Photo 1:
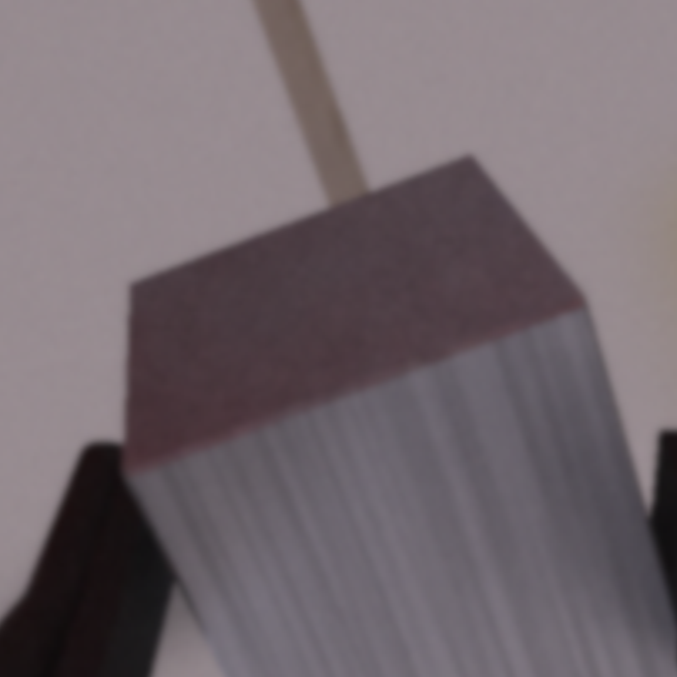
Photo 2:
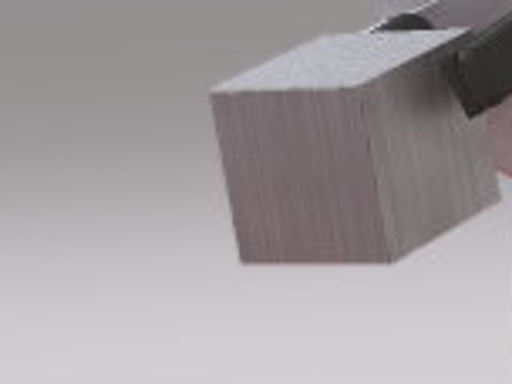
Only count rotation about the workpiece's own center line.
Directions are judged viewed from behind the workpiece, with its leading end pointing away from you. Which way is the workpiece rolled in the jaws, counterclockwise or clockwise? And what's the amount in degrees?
counterclockwise, 19°
